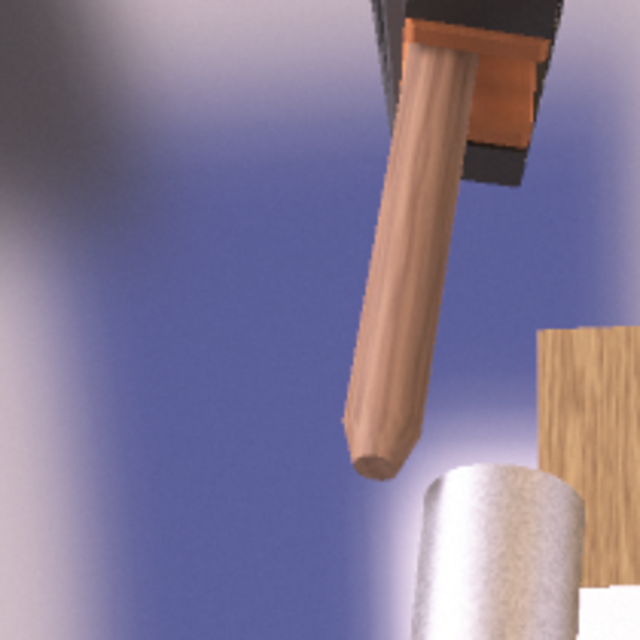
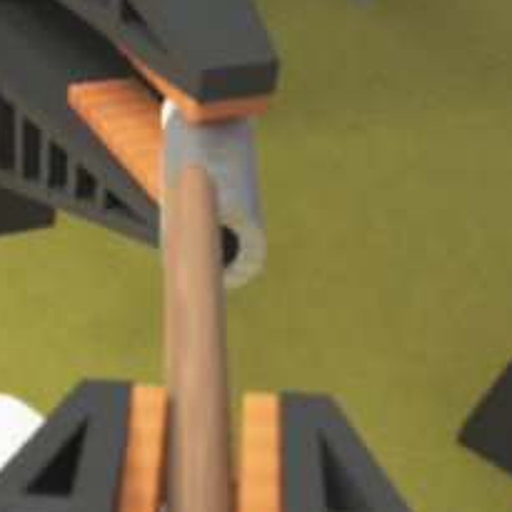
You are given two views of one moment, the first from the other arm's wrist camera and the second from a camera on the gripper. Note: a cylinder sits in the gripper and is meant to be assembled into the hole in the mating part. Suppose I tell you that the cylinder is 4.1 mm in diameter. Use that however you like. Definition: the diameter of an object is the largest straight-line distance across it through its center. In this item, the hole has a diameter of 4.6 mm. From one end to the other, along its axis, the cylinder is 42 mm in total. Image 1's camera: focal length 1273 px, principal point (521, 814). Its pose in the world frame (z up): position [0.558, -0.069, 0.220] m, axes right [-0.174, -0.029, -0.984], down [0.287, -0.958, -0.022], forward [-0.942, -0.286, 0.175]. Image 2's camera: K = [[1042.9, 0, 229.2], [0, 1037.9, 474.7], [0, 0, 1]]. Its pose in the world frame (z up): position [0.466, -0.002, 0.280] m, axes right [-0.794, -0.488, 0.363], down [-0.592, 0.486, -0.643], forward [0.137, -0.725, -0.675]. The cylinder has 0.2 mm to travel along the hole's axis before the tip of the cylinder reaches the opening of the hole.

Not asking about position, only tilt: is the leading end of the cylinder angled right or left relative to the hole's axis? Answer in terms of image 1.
Left
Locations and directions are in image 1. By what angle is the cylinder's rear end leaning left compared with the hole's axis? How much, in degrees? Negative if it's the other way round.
-3
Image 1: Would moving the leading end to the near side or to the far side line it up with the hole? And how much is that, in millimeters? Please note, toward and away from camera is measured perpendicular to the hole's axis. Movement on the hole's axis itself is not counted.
2 mm to the far side
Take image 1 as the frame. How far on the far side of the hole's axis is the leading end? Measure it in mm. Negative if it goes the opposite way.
-2
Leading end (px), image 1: (375, 468)
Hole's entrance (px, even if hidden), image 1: (504, 508)
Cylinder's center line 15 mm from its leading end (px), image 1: (414, 230)
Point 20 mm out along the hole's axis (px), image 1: (528, 202)
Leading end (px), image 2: (191, 175)
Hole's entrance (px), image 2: (212, 250)
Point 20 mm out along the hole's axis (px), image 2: (220, 416)
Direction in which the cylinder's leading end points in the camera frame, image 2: [-0.04, -0.76, 0.65]
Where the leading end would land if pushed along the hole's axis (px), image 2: (191, 174)
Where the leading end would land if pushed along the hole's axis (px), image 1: (375, 471)
